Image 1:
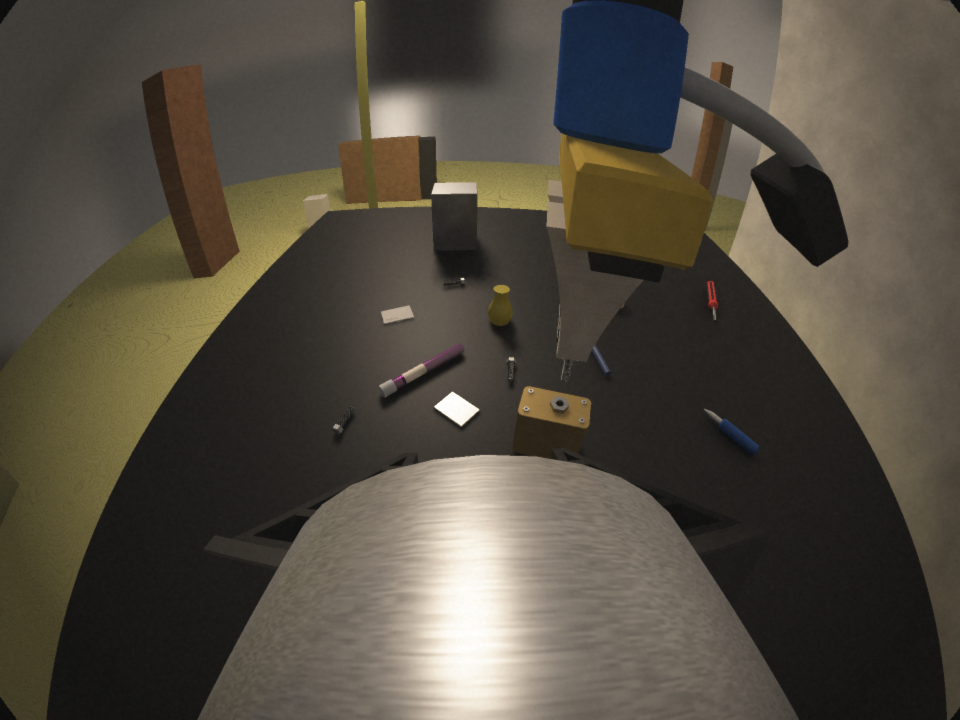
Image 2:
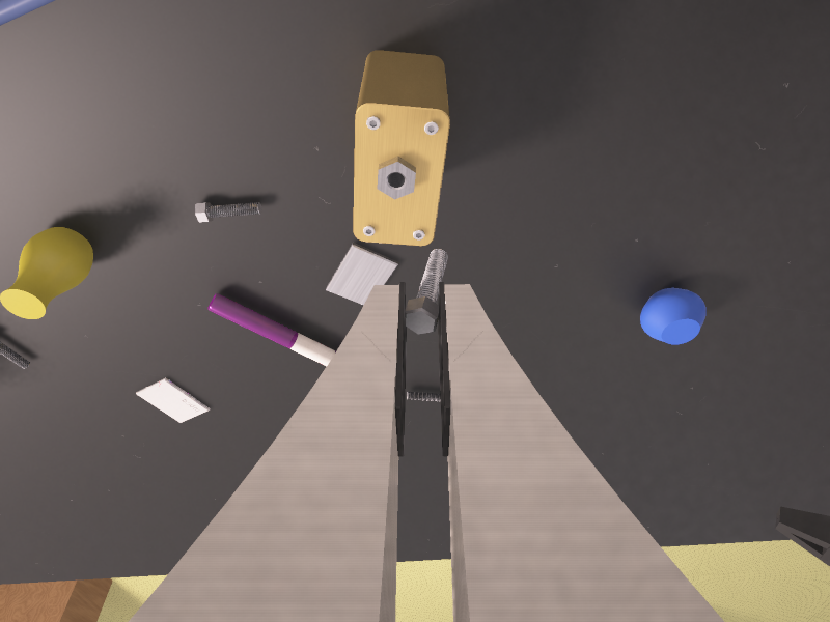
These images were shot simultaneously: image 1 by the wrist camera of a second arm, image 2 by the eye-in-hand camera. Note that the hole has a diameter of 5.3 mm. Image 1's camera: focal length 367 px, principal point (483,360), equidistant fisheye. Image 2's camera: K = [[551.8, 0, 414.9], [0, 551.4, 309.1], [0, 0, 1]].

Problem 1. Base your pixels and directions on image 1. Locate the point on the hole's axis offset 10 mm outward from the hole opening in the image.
(562,393)

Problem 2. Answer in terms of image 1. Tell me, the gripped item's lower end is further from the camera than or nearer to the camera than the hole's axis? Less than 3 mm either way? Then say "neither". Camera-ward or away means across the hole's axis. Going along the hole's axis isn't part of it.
Nearer

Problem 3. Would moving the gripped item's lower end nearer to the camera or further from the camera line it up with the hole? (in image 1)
Further

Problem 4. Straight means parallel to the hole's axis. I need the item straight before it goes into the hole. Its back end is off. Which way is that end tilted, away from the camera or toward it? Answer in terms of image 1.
Away from the camera.

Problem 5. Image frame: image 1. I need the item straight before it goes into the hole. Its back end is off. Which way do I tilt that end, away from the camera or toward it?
Toward the camera.

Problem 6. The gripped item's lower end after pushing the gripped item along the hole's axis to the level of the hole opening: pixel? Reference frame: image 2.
(436,188)

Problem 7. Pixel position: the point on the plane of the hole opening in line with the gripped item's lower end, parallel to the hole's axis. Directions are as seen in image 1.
(555,416)

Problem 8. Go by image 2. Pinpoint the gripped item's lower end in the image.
(439,255)

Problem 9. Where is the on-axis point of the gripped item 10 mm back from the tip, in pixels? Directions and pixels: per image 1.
(567,365)

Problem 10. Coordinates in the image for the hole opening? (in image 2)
(396,181)

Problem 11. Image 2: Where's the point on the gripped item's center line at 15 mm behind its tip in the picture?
(428,291)

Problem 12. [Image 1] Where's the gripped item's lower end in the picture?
(564,379)

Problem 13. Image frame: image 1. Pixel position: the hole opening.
(559,403)

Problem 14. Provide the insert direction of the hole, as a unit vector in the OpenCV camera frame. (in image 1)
[-0.02, 0.74, 0.68]

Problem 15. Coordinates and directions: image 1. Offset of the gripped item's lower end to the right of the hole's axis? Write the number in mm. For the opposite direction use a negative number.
-0.7

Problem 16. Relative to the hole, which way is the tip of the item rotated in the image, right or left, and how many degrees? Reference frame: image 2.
Right, 12 degrees
